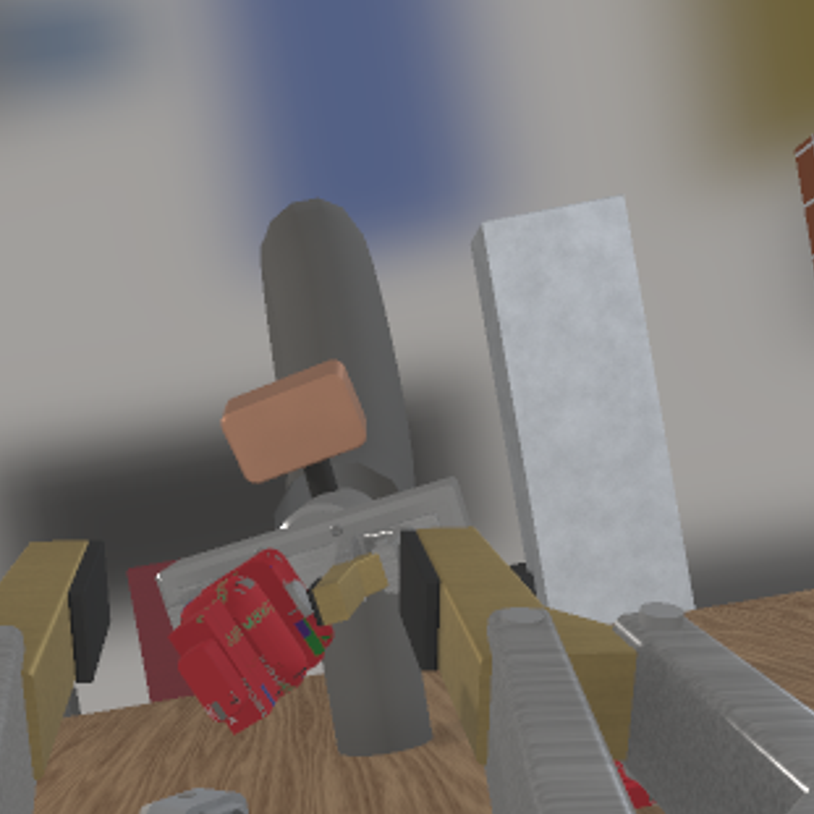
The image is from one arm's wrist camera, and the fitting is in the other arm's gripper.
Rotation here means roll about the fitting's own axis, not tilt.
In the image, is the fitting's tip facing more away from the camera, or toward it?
toward
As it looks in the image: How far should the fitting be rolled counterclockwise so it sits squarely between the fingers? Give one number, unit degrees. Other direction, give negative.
-16
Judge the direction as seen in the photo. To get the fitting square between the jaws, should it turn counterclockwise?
no
